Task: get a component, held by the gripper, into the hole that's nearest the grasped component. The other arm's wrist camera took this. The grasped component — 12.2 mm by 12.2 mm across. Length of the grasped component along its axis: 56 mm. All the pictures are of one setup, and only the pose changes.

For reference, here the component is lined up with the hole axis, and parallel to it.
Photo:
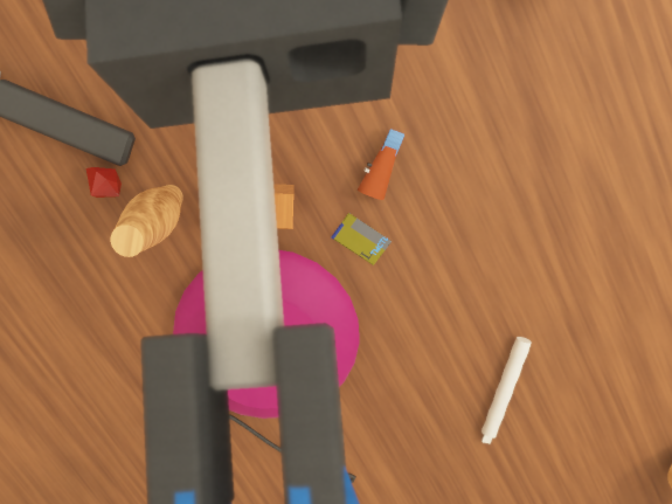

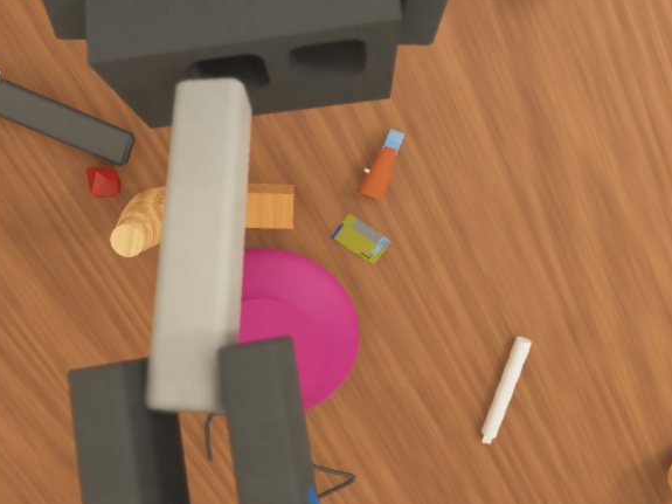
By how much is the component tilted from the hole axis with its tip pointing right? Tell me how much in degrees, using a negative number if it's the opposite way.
7
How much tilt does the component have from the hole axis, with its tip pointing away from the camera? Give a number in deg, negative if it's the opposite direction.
9
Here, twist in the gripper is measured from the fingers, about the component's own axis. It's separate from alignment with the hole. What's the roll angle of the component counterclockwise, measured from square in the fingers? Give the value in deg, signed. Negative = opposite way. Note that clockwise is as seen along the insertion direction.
-1

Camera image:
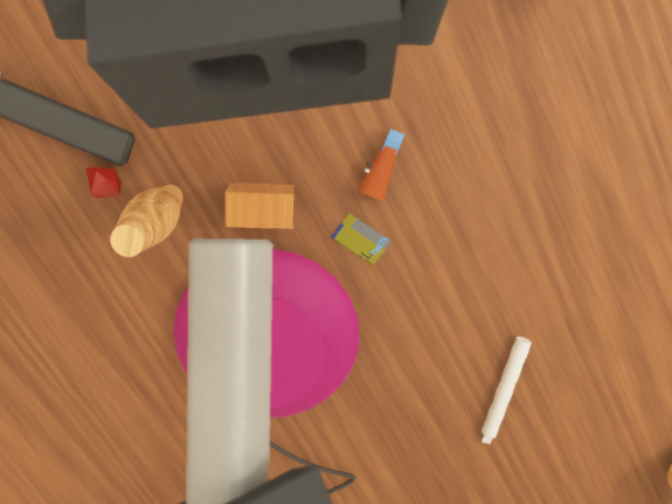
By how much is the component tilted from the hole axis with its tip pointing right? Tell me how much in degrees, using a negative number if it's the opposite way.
4
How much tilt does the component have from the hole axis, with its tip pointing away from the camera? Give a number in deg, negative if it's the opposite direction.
-10
